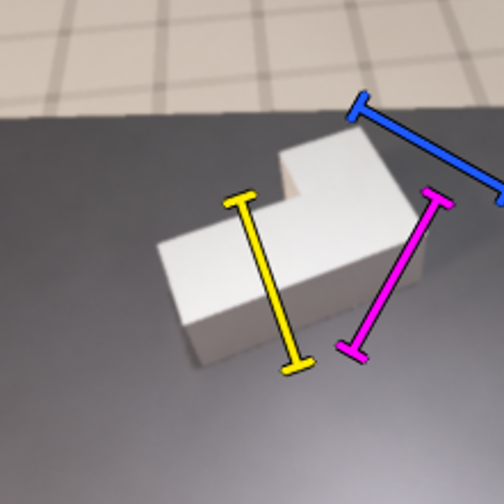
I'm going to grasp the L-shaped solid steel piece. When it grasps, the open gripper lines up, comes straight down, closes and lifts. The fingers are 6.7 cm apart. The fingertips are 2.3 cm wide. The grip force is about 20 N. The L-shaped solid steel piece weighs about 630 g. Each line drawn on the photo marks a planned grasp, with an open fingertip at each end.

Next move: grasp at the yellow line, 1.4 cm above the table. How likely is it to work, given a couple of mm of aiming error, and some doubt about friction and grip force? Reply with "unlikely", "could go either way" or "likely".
likely
